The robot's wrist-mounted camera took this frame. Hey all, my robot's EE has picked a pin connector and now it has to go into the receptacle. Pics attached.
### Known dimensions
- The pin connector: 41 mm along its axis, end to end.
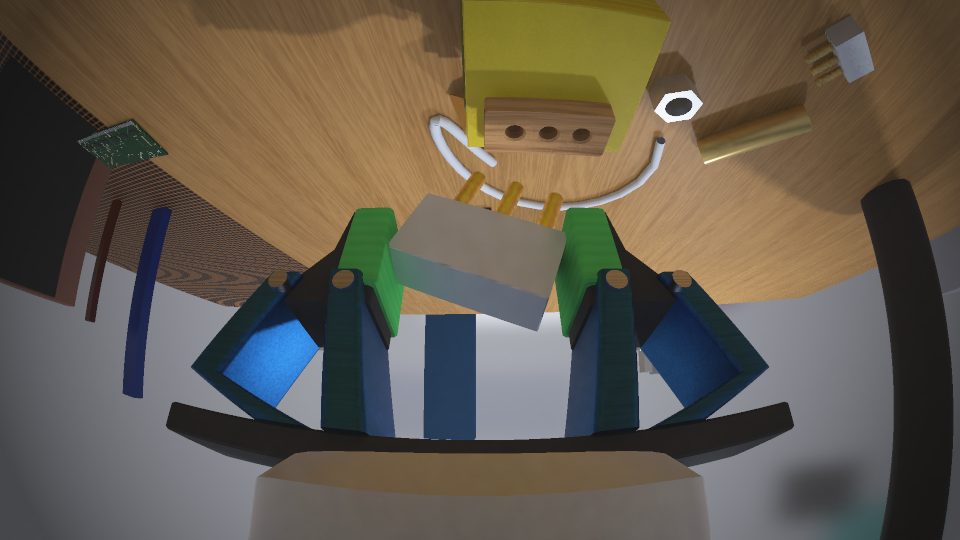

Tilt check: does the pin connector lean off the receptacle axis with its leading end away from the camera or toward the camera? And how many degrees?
away, 21.7 deg
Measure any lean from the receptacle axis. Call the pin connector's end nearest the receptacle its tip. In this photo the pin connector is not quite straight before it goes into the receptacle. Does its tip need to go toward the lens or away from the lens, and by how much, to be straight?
Toward the lens, 21.7°
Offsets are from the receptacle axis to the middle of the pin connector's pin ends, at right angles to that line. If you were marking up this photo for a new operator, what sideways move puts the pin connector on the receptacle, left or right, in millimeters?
Right, 12 mm
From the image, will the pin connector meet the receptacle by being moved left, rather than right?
No
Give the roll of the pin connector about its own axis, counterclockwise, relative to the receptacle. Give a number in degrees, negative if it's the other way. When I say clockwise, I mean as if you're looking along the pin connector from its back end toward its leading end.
0.0
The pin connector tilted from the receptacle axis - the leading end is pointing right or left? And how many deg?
right, 16.9 deg
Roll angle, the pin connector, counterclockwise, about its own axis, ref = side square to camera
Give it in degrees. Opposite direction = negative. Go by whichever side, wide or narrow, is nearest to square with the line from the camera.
15.5
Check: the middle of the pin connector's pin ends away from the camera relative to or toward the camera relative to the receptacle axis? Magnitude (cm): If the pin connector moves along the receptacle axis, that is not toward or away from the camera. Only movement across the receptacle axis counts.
toward, 0.6 cm
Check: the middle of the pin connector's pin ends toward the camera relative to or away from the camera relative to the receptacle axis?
toward
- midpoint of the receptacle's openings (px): (548, 134)
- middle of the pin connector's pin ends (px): (516, 188)
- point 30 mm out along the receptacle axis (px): (558, 204)
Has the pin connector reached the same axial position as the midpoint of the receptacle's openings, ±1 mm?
no
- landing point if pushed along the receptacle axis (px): (511, 125)
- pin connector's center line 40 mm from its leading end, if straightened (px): (523, 319)
